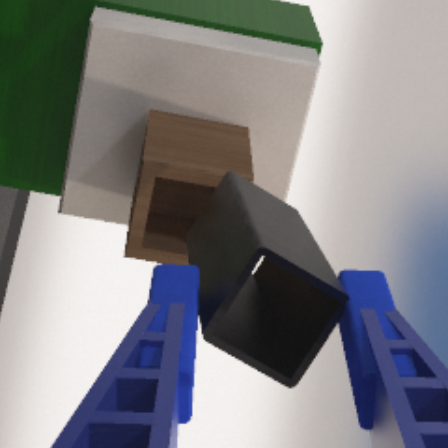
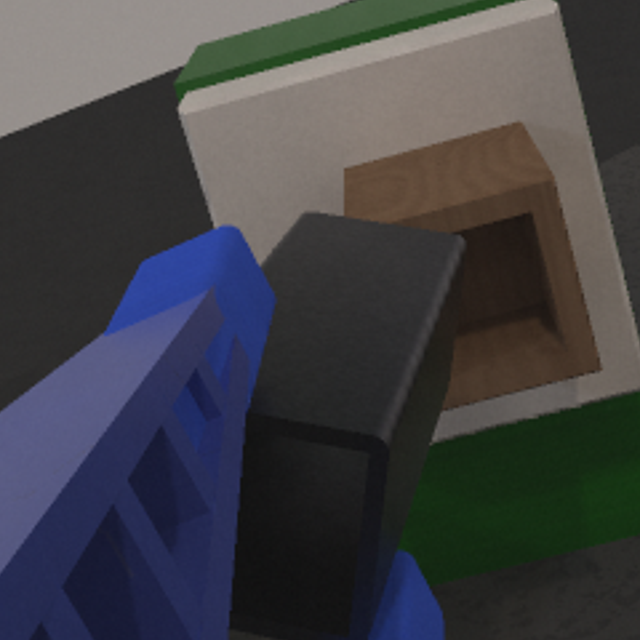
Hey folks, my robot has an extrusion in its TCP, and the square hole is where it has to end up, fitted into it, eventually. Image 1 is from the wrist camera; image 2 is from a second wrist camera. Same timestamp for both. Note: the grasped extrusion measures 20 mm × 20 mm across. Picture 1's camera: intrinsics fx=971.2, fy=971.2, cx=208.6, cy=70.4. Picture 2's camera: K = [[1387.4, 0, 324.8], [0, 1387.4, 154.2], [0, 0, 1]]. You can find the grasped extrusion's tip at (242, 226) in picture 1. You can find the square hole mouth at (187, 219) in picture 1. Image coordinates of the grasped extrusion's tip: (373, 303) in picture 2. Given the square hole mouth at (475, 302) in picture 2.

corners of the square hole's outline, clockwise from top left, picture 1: (155, 176), (235, 190), (219, 260), (141, 247)
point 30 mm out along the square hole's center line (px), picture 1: (185, 283)
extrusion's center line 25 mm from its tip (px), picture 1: (256, 264)
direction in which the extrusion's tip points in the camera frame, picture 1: [-0.08, -0.15, 0.99]
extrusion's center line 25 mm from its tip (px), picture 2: (329, 389)
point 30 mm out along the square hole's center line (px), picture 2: (501, 393)
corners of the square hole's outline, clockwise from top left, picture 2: (381, 251), (531, 211), (567, 352), (420, 390)
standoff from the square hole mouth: 21 mm
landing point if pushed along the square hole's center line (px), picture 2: (370, 249)
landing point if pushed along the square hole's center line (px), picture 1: (239, 186)
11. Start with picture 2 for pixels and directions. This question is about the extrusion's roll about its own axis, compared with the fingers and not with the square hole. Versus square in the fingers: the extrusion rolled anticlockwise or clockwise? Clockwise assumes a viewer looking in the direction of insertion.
clockwise
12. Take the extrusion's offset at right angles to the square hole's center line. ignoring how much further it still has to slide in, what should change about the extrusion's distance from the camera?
make it farther
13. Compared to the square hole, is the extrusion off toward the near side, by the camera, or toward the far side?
Toward the near side, 10 mm.
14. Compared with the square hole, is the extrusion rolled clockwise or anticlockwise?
clockwise
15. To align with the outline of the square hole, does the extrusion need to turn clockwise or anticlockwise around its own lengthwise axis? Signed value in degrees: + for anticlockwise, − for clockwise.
21
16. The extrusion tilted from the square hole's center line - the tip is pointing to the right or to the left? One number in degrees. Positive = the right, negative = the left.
12
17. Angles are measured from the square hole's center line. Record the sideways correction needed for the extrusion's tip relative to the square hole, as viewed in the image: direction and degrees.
Left, 12°
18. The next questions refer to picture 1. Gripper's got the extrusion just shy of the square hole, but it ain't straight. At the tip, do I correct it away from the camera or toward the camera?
Toward
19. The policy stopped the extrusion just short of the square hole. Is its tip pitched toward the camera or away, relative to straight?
Its tip is pitched away from the camera.
